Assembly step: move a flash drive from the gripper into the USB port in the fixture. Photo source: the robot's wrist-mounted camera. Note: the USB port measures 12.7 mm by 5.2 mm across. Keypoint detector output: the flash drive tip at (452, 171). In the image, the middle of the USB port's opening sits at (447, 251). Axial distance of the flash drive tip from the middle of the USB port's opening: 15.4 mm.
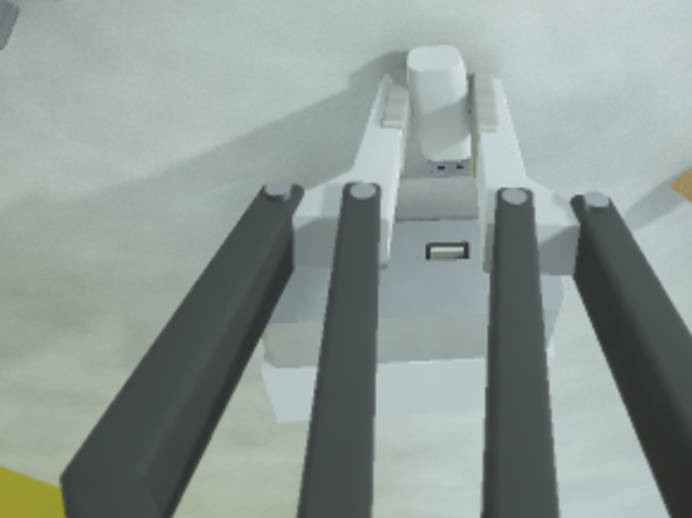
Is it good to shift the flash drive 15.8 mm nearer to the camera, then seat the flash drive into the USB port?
Not yet. Tilt the flash drive's tail end 7° to the right and 4° further from the camera, pivoting on its tip. Twist it 4° anticlockwise, as seen from its tail end. Then make that move, and slide it straight in.
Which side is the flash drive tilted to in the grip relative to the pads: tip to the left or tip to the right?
right
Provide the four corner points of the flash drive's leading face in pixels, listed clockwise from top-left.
(432, 165), (472, 163), (472, 177), (431, 178)
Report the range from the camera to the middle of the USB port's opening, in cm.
19.8 cm
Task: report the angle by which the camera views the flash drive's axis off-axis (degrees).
32°
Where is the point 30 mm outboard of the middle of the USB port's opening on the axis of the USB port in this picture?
(452, 189)
